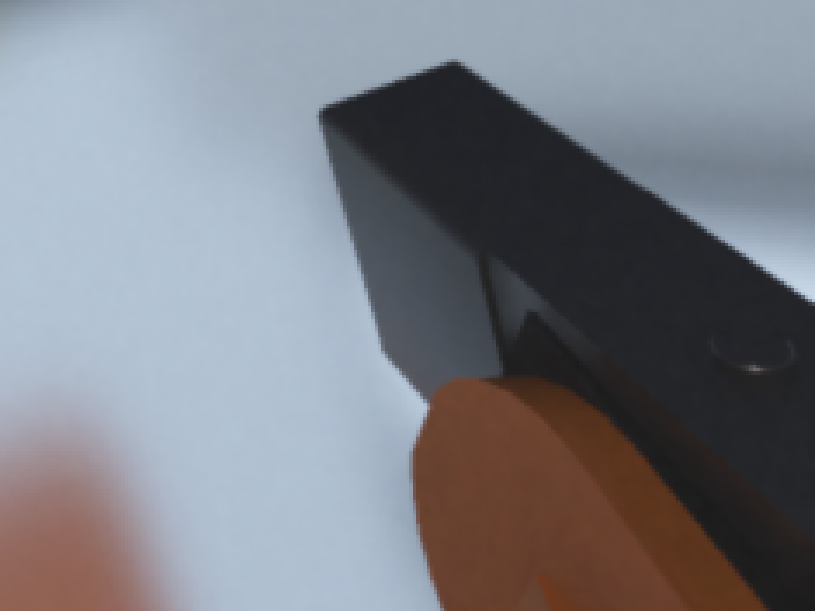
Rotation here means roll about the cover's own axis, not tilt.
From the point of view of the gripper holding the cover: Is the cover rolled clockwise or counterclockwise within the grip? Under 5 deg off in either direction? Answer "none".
Counterclockwise

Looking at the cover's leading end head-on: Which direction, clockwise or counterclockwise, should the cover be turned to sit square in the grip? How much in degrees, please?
19.4 deg counterclockwise

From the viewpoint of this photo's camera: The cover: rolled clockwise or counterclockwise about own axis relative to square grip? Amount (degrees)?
19.4 deg counterclockwise
